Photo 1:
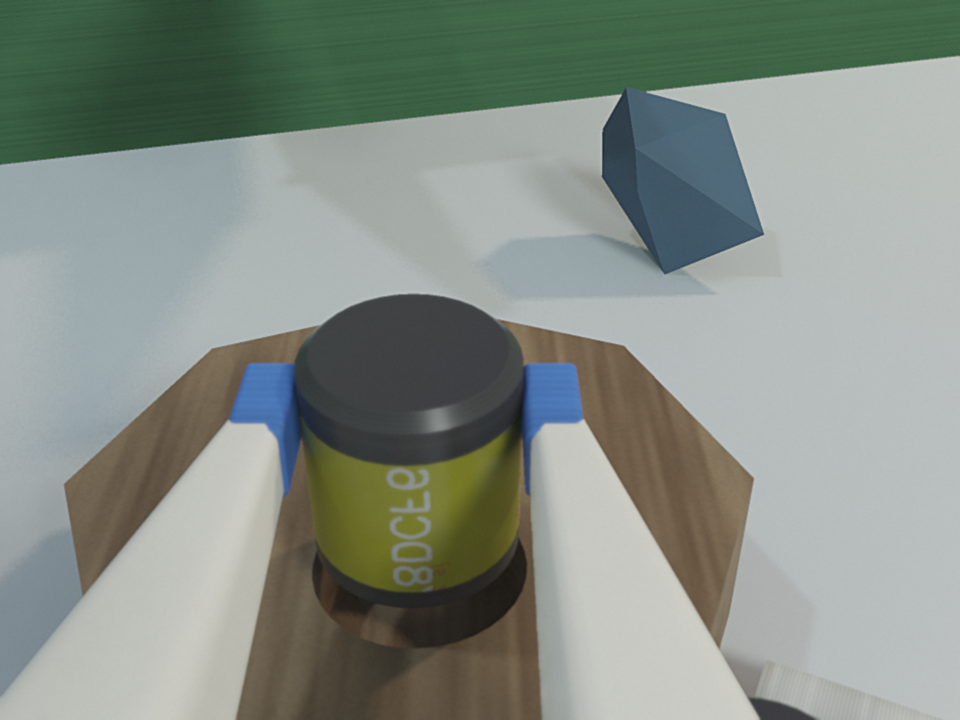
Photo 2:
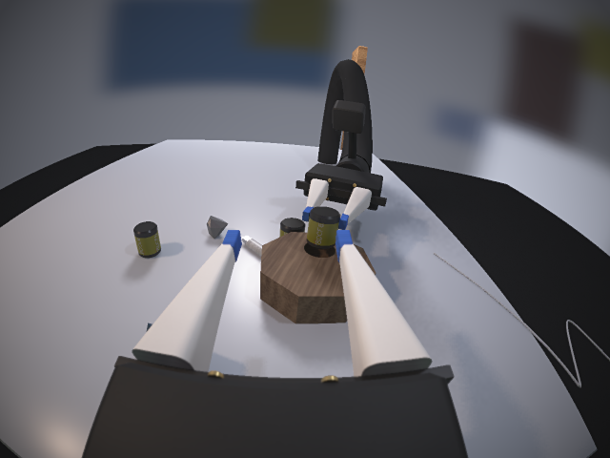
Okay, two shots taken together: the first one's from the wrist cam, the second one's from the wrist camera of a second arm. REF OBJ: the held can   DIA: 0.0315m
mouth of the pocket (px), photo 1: (419, 564)
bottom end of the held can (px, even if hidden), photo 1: (417, 538)
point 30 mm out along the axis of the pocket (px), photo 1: (413, 415)
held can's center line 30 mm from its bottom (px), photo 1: (410, 387)
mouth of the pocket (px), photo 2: (319, 248)
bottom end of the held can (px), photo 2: (320, 243)
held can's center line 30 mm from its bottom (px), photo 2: (324, 217)
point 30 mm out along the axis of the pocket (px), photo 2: (323, 224)
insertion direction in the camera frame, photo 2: [-0.10, 0.88, 0.46]
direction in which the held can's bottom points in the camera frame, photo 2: [-0.11, 0.90, 0.42]
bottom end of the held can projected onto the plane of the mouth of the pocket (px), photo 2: (320, 248)
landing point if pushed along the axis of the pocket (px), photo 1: (419, 569)

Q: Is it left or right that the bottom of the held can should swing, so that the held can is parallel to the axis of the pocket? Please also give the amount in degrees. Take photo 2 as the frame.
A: 0°

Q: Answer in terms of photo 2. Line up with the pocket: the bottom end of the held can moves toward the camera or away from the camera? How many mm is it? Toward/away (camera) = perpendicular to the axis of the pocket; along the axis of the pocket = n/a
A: toward, 1.0 mm

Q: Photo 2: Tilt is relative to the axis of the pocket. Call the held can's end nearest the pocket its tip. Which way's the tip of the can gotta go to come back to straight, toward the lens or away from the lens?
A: Away

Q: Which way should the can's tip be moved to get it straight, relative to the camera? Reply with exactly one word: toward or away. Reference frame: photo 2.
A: away
